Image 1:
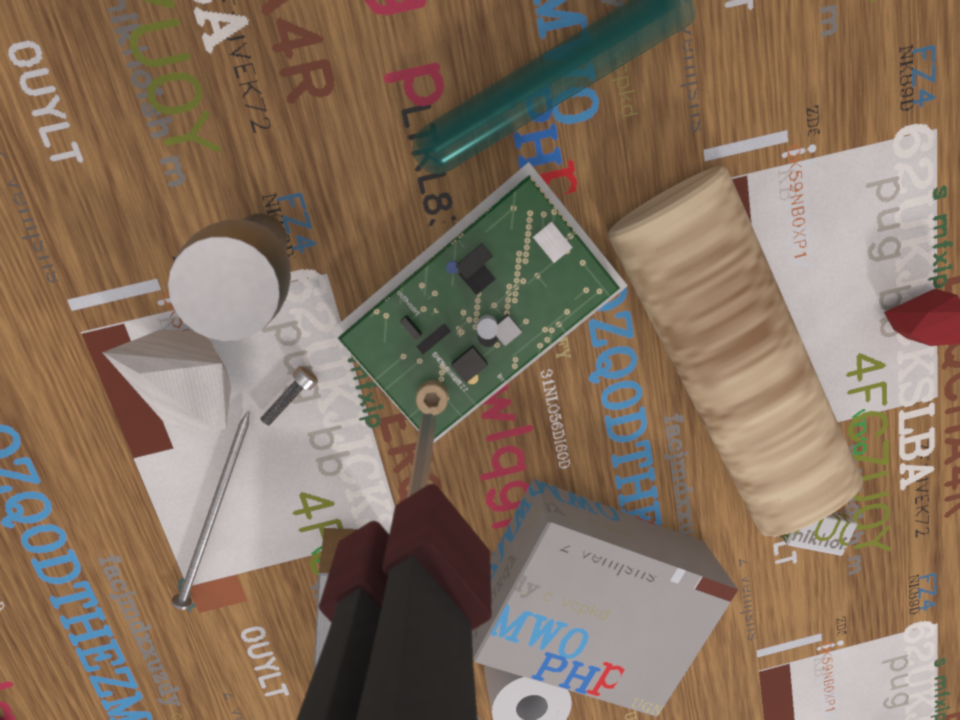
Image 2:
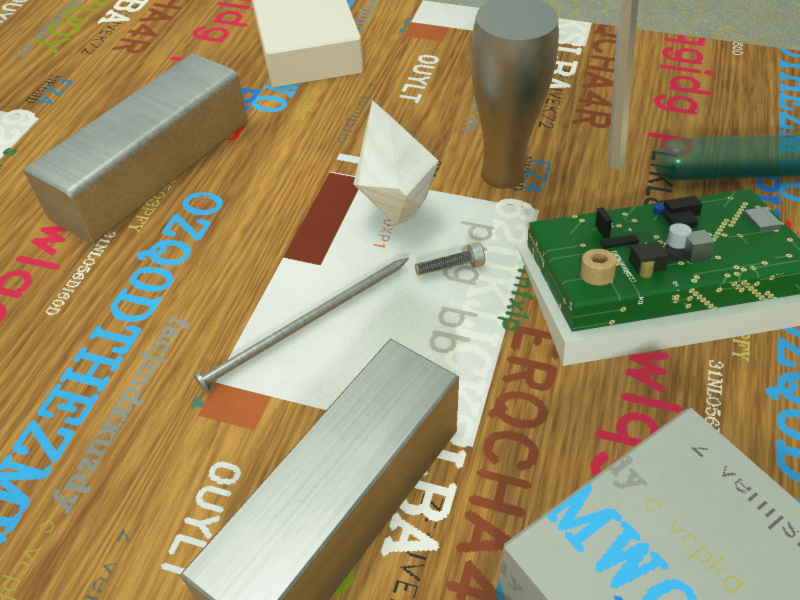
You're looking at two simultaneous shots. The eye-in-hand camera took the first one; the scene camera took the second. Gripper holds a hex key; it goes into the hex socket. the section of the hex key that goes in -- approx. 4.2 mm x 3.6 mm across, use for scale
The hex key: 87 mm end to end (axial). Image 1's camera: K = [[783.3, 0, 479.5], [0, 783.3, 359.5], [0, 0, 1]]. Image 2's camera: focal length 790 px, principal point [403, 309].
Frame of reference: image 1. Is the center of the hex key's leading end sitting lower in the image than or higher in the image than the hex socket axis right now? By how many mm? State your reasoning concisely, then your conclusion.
Tip at [428, 419], hex socket at [431, 400]
Gap along the axis ≈ 28.1 mm
Pushed straight in, it lands at [434, 393]
Its miss has a component of 6.8 px toward the top of the picture
Scale that way ≈ 3.32 px/mm
Offset = 6.8 / 3.32 = 2.0 mm
Answer: Higher, 2.0 mm
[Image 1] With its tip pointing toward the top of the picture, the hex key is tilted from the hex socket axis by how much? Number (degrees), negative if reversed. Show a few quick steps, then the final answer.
Tip at [428, 419]
30 mm back along its center line: [420, 475]
If it were straight, that would be at [420, 457]
The difference has a component of 18.3 px toward the bottom of the picture
At about 4.34 px/mm, that's 18.3 / 4.34 = 4.2 mm
Its tail end leans asin(4.2 / 30) = 8° that way, so its tip points toward the top of the picture
Answer: 8
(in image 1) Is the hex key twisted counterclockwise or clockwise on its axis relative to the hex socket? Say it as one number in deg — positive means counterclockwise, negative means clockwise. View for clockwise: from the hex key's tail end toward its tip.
-5
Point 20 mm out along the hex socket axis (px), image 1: [427, 418]
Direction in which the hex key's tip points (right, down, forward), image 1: [0.00, -0.34, 0.94]
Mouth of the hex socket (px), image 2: [599, 257]
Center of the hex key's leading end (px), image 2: [616, 165]
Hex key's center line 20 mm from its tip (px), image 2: [621, 97]
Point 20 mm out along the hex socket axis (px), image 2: [607, 196]
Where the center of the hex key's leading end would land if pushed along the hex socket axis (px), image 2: [604, 254]
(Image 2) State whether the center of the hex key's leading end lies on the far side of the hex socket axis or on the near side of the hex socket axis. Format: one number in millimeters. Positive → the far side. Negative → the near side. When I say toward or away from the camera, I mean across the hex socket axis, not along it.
1.8
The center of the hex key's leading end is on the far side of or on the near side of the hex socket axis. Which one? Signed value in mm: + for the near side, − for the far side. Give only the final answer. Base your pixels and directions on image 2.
-1.8
